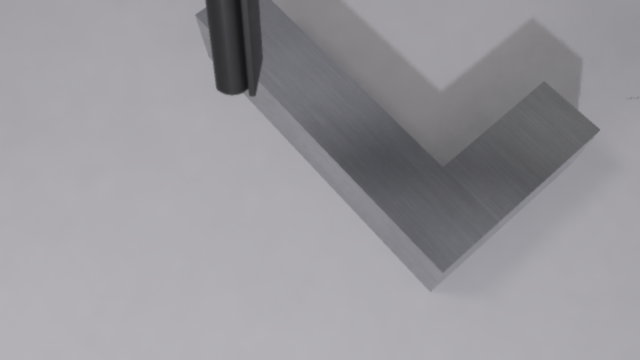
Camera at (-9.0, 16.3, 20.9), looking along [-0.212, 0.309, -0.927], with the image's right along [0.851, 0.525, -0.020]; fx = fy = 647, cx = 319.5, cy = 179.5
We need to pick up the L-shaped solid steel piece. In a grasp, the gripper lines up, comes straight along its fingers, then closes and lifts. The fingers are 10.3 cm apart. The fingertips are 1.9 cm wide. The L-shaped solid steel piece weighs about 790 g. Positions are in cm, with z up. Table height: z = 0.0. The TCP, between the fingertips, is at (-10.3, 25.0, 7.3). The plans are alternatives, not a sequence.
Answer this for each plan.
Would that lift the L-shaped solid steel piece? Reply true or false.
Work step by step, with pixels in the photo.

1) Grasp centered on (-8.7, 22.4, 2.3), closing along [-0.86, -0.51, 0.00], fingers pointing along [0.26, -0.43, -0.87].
Open fingertips: (274, 254) and (624, 257)
Their height above the table: 2.3 cm
Way in: clear.
The fingers overlap it by 0.9 cm from their tips.
They meet a corner or a slope.
That's too steep for friction to hold.
Answer: false

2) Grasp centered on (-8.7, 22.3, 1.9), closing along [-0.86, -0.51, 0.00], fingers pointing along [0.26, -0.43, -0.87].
Open fingertips: (273, 261) and (617, 265)
Their height above the table: 1.9 cm
Way in: clear.
The fingers overlap it by 1.4 cm from their tips.
They meet a corner or a slope.
That's too steep for friction to hold.
Answer: false
